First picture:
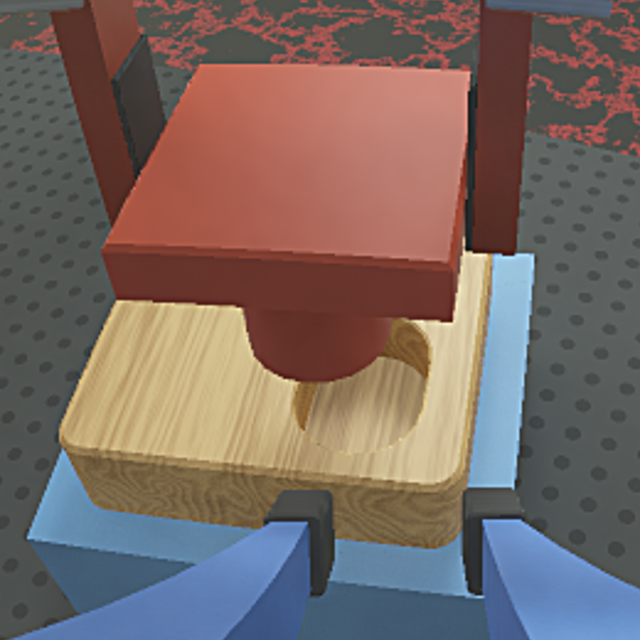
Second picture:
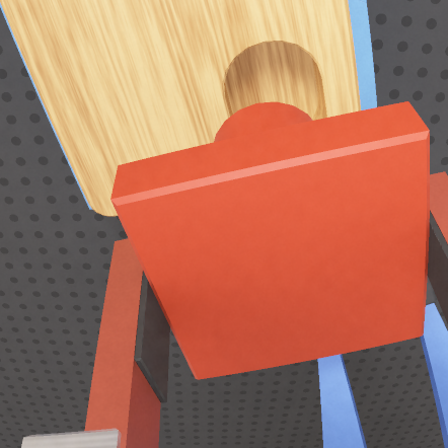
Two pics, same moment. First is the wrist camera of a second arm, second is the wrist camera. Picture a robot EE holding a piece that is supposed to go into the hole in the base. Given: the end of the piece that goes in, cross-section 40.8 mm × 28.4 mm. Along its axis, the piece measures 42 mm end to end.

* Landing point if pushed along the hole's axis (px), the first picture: x=336, y=389
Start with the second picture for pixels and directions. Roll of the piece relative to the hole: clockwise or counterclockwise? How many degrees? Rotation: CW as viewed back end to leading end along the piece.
1 degree counterclockwise
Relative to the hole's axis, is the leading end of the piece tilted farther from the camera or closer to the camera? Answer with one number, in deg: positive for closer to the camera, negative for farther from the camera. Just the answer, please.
0
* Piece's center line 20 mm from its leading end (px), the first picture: x=316, y=237
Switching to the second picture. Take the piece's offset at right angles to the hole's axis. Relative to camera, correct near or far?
Near
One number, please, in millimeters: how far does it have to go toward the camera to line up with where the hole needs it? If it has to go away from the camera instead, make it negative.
+4 mm
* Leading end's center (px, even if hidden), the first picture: x=325, y=311
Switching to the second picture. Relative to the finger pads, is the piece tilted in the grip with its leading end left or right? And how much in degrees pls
0 degrees
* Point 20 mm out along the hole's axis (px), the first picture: x=356, y=315
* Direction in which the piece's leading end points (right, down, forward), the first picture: [0.03, 0.60, 0.80]
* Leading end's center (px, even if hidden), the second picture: x=272, y=169
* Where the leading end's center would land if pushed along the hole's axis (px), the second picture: x=262, y=123
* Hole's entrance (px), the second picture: x=277, y=107
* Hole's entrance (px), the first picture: x=362, y=377
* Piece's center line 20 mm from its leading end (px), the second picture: x=281, y=216
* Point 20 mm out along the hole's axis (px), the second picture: x=286, y=141
